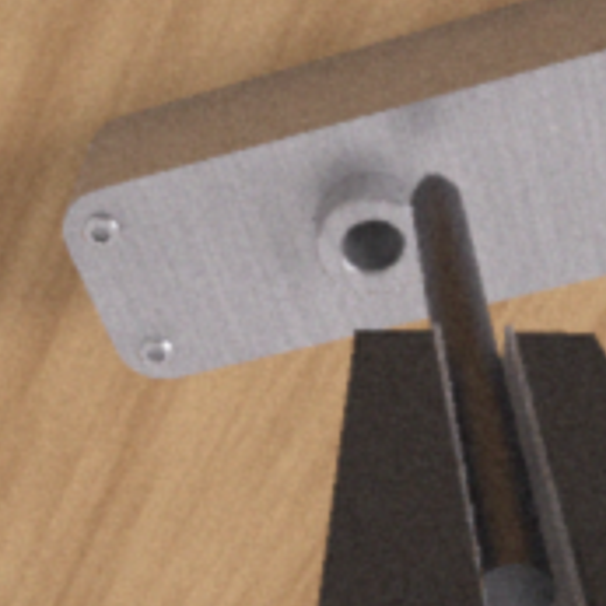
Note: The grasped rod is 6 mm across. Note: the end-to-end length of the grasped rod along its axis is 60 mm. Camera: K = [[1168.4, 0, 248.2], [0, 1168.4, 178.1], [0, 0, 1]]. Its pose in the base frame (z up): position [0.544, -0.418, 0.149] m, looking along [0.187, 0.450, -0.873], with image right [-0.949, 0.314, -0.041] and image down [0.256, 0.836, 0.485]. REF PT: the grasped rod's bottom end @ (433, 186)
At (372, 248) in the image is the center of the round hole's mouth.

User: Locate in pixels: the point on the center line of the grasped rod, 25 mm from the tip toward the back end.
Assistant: (457, 310)
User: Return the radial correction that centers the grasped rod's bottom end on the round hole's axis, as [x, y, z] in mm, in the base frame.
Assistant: [9.2, 7.2, 0.0]
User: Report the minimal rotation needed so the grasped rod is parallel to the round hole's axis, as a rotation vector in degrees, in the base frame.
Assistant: [0, 0, 0]
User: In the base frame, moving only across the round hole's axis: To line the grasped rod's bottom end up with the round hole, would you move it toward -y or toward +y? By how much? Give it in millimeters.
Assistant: 7 mm +y
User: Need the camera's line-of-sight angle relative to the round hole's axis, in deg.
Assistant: 33
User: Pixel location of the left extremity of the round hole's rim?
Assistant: (342, 252)
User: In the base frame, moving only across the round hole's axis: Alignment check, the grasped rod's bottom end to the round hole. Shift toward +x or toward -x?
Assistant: +x
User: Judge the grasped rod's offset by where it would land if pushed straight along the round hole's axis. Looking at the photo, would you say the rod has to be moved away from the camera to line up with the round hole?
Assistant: Yes
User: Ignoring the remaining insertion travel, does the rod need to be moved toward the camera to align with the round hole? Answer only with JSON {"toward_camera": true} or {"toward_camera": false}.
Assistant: {"toward_camera": false}
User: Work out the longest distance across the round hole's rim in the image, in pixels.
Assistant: 62
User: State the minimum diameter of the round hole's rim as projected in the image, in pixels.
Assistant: 52
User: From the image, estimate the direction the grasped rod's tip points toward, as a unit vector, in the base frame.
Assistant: [0.00, 0.00, -1.00]
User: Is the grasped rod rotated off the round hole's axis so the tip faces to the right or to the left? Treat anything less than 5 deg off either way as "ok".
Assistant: ok
